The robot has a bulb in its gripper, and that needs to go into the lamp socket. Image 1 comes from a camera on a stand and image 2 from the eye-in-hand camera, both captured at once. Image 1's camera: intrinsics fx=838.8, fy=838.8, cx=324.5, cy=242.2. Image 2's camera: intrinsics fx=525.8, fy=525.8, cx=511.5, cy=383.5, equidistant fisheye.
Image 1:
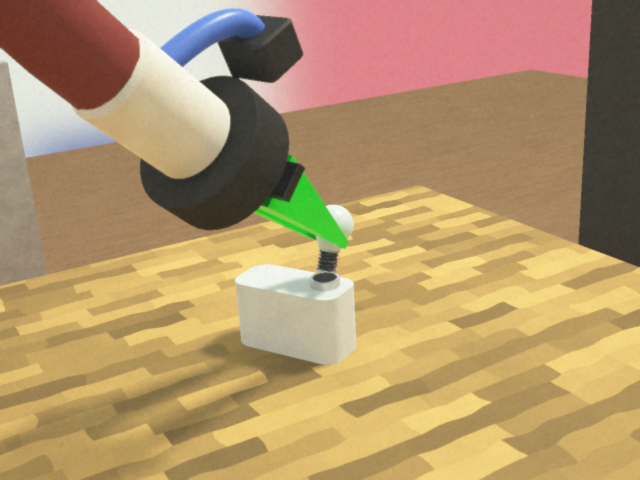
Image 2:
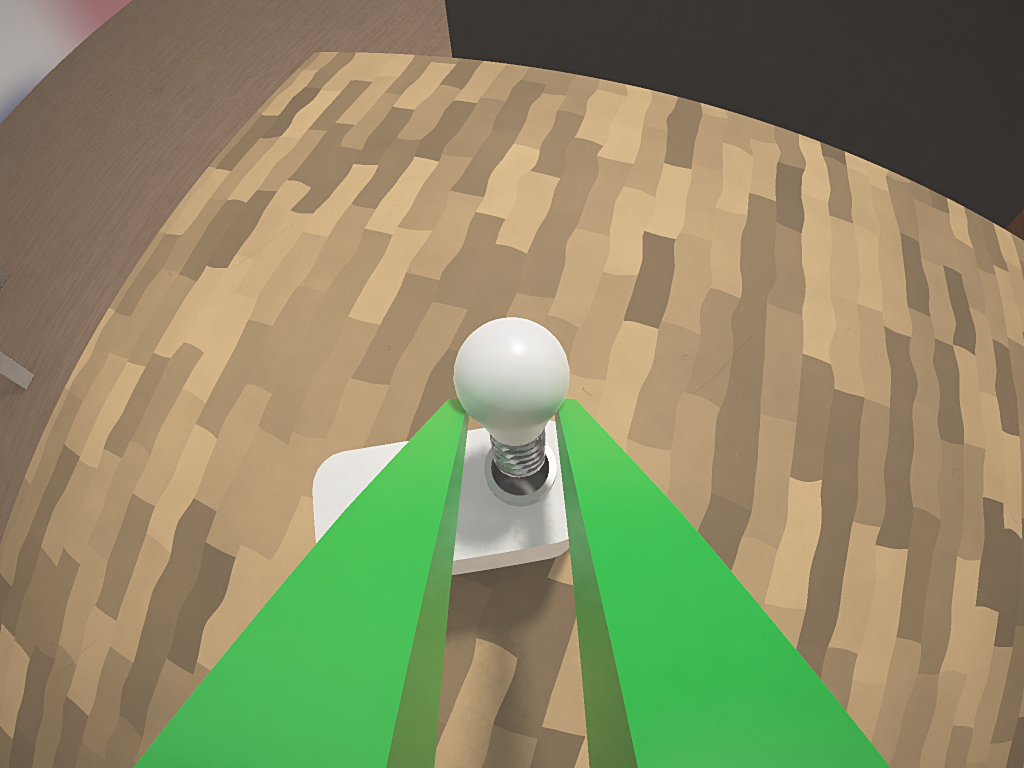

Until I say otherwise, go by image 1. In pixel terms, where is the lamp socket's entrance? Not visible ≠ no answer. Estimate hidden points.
(324, 277)

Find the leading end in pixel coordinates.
(326, 271)

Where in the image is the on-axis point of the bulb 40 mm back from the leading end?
(335, 209)

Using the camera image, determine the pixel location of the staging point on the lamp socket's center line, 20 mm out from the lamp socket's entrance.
(322, 248)

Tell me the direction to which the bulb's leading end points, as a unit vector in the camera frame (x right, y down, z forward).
[-0.15, 0.99, 0.07]

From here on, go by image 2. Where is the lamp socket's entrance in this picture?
(520, 467)

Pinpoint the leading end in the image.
(519, 457)

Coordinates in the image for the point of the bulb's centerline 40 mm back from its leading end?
(508, 340)

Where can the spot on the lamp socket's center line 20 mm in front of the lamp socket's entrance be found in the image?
(518, 444)

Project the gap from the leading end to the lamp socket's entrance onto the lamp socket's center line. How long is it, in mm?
3.3 mm

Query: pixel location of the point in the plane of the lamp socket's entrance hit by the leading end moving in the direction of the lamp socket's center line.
(520, 460)

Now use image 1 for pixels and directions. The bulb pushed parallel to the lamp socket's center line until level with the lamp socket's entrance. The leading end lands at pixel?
(326, 276)

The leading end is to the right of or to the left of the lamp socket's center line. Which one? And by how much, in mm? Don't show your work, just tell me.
Right, 1.2 mm

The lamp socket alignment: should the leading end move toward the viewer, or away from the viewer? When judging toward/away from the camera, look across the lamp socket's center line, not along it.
Toward

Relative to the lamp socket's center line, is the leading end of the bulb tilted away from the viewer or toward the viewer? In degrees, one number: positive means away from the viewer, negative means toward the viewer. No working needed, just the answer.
-17

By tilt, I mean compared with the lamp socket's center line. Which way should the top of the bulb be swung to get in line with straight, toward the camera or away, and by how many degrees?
Toward the camera, 17°

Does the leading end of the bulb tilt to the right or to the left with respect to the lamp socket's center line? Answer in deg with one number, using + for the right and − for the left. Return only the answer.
-12

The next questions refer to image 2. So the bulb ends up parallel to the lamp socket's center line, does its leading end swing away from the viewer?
Yes

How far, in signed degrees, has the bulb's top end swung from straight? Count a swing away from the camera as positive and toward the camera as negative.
+21°
